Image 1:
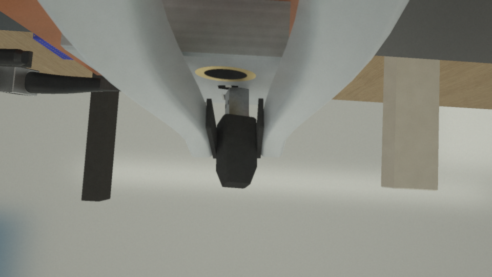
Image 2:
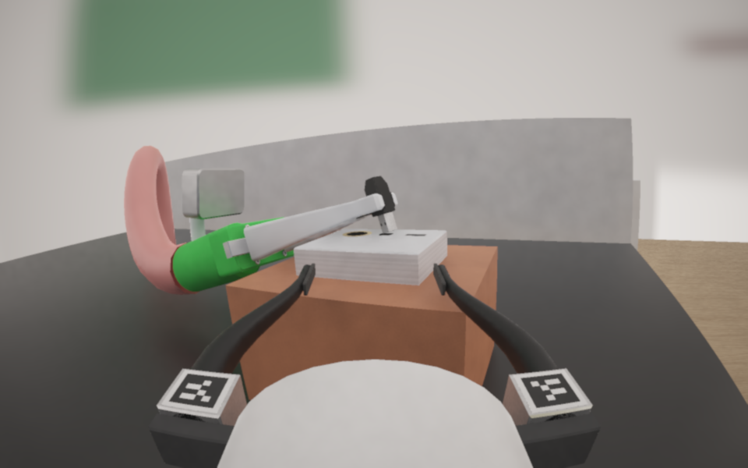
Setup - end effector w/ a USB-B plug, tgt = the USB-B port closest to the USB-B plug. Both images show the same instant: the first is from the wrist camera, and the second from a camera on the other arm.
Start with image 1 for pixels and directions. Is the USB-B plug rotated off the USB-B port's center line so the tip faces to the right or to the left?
left

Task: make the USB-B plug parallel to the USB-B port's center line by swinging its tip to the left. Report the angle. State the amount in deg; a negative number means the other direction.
-3

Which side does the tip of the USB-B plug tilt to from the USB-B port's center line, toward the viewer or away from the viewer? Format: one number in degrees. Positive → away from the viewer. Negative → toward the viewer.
16

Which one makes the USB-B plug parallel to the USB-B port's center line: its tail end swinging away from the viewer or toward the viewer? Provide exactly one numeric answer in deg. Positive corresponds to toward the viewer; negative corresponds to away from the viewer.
-16

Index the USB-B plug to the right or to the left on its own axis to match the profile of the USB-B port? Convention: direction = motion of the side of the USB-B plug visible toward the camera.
left

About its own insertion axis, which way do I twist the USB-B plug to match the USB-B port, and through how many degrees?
Counterclockwise, through 18 degrees.

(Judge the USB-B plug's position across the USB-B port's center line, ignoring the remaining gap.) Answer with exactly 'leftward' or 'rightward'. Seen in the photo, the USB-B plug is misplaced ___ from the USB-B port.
rightward

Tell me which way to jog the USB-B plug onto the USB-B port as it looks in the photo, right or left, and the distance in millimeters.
Left, 3.2 millimeters

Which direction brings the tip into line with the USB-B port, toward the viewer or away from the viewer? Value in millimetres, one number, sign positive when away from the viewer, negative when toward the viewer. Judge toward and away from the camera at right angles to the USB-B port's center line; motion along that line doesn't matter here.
-1.5
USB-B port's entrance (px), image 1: [228, 87]
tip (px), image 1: [236, 91]
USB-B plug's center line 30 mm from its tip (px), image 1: [236, 167]
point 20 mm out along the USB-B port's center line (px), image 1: [225, 140]
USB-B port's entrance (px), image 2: [385, 234]
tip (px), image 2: [389, 231]
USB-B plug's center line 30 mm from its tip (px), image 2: [376, 187]
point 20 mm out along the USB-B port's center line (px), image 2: [383, 203]
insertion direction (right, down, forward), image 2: [0.06, 0.98, 0.18]
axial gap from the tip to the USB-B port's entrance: 1.2 mm
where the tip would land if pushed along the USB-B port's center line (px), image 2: [389, 233]
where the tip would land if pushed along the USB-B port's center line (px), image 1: [236, 88]

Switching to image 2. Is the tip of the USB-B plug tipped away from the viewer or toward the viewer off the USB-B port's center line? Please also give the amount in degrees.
toward, 9°

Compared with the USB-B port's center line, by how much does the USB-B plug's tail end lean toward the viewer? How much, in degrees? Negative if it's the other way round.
-9
